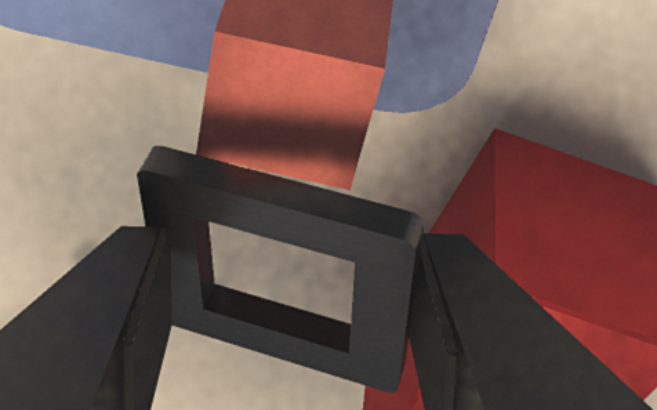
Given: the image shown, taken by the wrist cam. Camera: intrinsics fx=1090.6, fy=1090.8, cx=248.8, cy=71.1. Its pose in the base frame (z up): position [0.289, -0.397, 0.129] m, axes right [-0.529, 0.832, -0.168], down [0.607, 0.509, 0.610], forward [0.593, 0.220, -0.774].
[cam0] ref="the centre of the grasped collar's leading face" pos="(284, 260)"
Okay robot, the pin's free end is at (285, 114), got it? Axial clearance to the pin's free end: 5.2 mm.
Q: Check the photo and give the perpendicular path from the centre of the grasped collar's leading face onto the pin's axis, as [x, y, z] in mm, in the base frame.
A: [-16.3, -11.6, 0.0]

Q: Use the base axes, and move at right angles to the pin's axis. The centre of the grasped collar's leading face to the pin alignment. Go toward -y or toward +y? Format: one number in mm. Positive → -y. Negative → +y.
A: 11.6

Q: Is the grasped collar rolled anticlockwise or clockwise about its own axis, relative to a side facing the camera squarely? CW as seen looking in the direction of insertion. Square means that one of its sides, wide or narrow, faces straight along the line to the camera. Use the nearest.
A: anticlockwise

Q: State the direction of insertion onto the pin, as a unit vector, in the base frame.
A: [0.00, 0.00, -1.00]

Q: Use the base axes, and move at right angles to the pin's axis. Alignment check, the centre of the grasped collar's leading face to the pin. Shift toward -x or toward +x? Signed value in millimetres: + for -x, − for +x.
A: 16.3

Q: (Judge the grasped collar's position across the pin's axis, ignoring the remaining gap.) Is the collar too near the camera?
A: No

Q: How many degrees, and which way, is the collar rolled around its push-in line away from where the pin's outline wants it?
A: 8.2° counterclockwise.

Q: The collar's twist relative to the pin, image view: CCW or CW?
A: CCW

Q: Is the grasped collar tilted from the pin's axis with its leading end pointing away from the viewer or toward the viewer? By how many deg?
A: 8.7° toward

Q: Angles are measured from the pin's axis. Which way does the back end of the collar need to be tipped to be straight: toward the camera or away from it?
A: The back end needs to be tipped toward the camera.
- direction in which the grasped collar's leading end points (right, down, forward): [0.35, -0.68, 0.65]
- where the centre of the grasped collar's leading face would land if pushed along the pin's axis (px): (290, 230)
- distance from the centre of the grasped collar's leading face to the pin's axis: 20.1 mm
